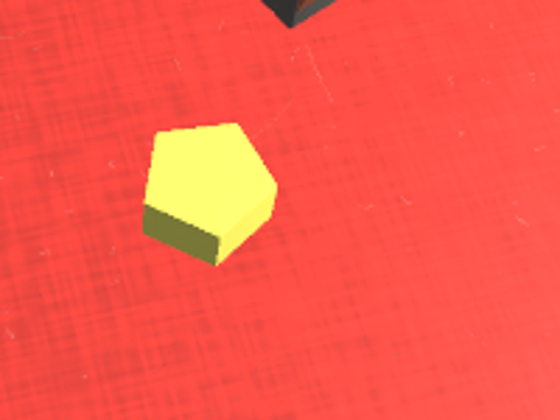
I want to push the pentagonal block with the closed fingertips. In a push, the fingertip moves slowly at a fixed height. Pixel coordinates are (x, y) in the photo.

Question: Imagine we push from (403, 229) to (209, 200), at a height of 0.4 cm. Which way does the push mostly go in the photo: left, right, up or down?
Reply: left

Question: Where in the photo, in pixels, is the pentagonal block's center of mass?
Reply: (205, 191)

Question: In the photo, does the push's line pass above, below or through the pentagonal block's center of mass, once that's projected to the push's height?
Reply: Through it

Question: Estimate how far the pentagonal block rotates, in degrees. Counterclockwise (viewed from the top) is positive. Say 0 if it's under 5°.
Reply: 0
